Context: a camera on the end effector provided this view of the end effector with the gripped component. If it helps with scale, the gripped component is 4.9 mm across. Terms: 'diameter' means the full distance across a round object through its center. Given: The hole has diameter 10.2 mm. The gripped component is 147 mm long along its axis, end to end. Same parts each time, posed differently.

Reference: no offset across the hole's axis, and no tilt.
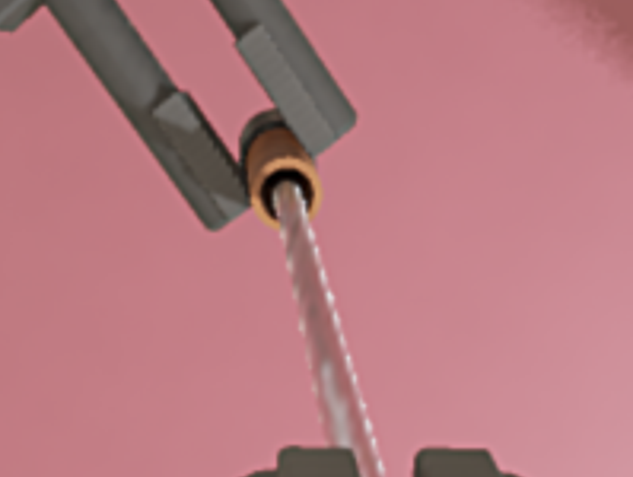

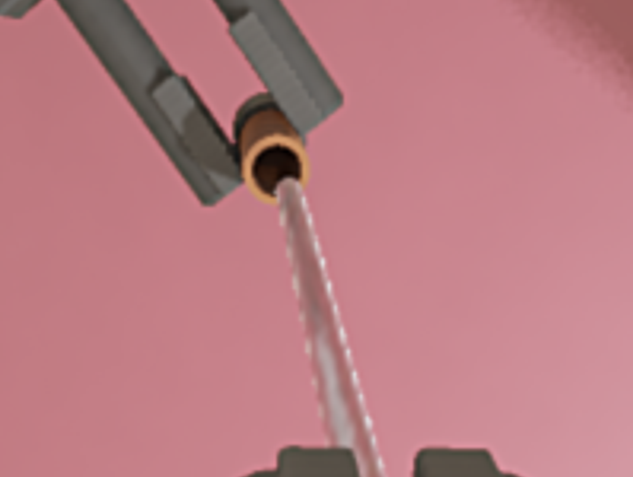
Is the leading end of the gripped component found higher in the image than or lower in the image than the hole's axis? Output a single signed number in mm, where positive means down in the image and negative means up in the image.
0

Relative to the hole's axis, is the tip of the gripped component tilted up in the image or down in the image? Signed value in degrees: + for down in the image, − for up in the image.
0

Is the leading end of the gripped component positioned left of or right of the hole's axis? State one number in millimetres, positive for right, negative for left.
+1

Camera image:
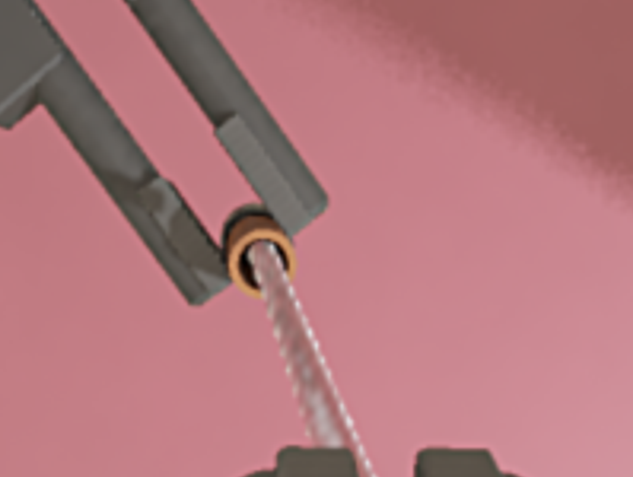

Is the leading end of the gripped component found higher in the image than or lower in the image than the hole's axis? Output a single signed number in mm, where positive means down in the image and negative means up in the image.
-3

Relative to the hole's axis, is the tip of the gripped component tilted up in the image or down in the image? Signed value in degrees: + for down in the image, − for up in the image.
-4

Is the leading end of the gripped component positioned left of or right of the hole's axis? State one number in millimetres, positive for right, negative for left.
-1

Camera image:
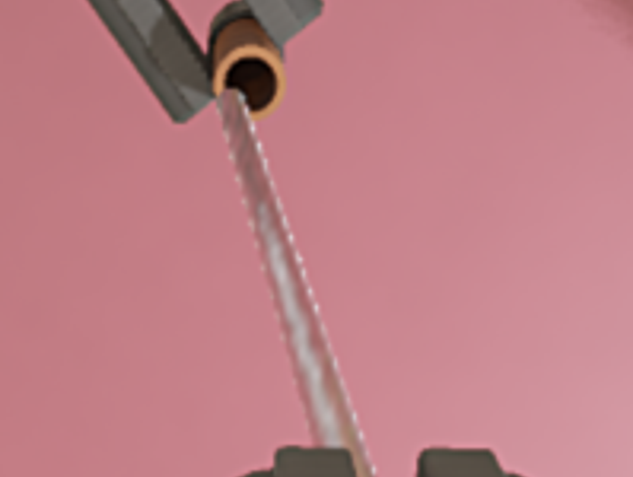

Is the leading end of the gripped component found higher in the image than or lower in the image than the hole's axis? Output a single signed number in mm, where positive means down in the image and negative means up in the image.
+1

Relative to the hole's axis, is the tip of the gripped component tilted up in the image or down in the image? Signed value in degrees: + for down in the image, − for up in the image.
-3

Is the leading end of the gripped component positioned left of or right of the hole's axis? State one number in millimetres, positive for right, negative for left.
-4

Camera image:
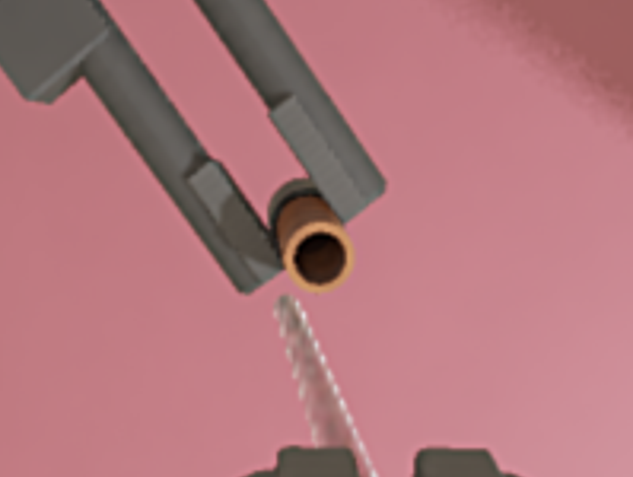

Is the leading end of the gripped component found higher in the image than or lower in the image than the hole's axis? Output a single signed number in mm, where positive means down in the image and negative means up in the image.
+9

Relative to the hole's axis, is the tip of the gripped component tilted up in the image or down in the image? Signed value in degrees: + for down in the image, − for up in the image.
+5

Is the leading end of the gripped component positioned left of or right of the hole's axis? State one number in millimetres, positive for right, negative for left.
-6
